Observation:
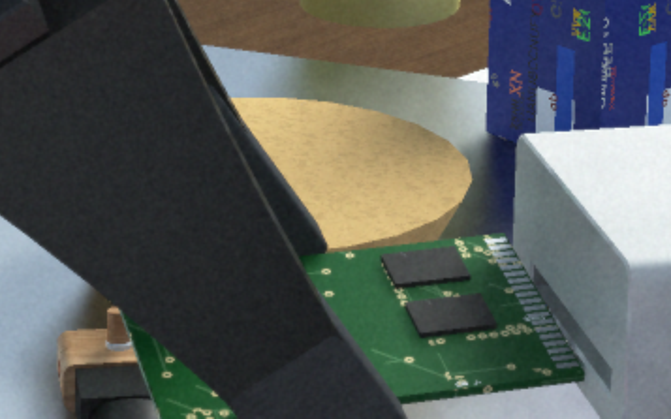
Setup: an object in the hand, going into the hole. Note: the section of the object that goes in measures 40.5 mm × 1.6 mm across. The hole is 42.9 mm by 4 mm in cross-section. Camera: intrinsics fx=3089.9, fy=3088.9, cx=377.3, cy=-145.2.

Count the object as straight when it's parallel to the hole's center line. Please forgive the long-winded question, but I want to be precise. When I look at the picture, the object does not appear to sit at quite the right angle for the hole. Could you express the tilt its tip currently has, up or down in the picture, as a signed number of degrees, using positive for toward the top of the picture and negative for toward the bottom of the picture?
+2°
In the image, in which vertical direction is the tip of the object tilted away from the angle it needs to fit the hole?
Up
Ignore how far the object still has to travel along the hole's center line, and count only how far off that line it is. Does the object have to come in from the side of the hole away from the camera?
Yes
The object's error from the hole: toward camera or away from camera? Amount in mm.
Away from camera, 9.3 mm.
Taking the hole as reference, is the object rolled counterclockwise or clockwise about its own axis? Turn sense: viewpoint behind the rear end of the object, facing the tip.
clockwise
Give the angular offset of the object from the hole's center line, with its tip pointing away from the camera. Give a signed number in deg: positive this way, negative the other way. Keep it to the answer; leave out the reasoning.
2
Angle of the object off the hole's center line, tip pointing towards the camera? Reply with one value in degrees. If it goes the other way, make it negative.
-2
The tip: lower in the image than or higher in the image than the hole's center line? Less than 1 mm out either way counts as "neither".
higher
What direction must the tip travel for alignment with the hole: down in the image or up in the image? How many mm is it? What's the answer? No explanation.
3.8 mm down
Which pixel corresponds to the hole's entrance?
[568, 326]
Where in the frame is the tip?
[543, 304]
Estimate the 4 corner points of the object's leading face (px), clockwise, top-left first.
[505, 233], [585, 372], [584, 380], [504, 241]
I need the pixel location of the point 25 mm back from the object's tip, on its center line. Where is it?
[395, 322]
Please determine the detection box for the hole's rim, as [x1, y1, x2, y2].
[529, 263, 610, 394]
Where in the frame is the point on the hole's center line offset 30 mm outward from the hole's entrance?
[384, 341]
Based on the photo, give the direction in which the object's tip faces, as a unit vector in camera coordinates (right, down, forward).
[0.96, -0.08, 0.27]
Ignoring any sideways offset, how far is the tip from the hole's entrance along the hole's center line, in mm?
1.1 mm
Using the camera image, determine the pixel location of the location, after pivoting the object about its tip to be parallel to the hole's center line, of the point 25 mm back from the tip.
[393, 316]
